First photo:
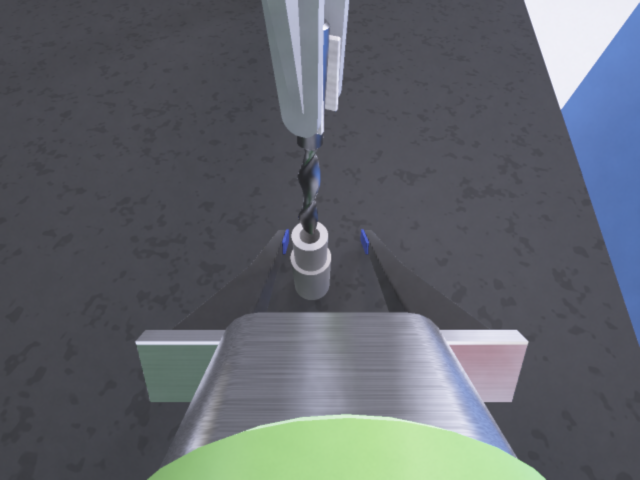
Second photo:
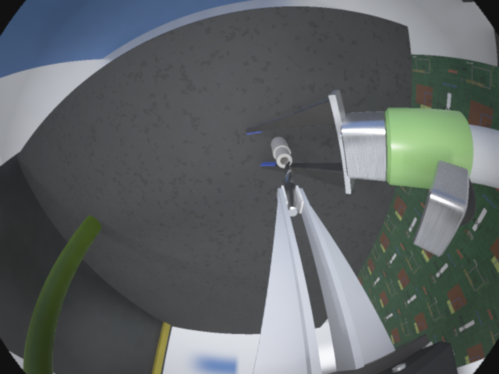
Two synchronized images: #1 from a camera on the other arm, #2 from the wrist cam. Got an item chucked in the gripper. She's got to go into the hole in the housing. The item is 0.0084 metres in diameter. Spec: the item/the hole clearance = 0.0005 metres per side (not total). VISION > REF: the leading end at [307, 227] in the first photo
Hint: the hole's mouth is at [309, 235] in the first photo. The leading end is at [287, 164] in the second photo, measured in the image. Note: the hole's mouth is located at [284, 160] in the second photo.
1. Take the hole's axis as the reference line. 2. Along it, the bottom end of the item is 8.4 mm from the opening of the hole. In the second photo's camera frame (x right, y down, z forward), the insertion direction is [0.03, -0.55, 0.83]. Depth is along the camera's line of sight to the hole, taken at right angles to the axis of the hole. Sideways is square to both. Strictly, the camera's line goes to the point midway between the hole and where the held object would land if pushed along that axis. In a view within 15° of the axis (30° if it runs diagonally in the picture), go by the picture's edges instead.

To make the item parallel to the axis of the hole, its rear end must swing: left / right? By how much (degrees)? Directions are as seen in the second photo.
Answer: 5° right

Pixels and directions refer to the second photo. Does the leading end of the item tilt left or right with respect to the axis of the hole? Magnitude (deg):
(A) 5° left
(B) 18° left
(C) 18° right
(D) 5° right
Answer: D

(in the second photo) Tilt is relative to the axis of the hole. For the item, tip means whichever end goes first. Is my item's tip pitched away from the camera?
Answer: Yes.

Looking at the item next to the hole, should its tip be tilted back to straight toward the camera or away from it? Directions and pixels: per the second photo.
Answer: Its tip should be tilted back toward the camera.

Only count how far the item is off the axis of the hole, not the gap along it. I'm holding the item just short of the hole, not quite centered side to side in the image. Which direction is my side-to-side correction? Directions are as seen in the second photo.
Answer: Leftward.

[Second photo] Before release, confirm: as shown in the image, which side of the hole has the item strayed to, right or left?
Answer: Right
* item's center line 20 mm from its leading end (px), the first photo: [308, 193]
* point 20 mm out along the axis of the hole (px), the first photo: [308, 207]
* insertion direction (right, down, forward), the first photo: [0.00, 0.55, 0.84]
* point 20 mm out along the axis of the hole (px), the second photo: [287, 169]
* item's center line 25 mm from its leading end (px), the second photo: [289, 176]
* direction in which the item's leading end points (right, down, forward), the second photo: [0.13, -0.54, 0.83]
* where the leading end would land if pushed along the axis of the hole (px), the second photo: [286, 160]
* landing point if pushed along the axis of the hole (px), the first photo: [308, 238]

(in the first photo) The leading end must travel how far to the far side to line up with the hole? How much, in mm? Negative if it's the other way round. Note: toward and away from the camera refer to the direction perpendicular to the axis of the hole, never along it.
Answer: 1.9

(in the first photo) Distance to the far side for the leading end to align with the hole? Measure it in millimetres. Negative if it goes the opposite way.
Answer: 1.9
